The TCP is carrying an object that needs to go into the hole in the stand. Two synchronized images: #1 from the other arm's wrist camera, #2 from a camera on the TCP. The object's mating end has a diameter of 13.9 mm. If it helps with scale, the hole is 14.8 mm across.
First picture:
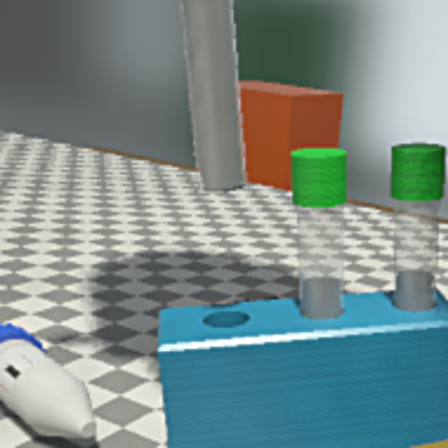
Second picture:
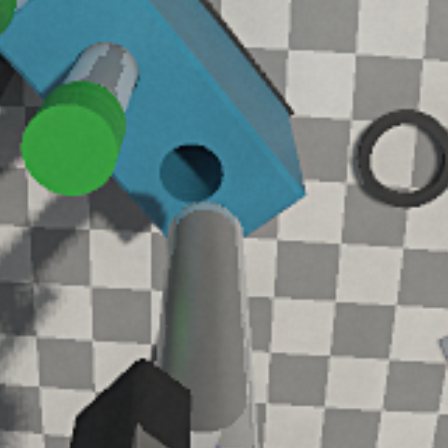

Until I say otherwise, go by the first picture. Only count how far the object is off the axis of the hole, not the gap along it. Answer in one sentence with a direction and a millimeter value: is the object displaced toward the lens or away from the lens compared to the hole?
It is displaced 6.2 mm toward the lens.
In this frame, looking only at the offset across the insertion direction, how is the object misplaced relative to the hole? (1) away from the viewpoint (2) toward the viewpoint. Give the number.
2
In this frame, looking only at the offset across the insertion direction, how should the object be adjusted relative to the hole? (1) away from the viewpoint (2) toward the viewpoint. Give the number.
1
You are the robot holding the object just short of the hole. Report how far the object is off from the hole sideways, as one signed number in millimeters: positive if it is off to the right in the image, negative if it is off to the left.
+1.8 mm
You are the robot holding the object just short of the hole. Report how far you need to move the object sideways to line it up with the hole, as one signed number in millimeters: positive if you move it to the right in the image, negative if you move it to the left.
-1.8 mm
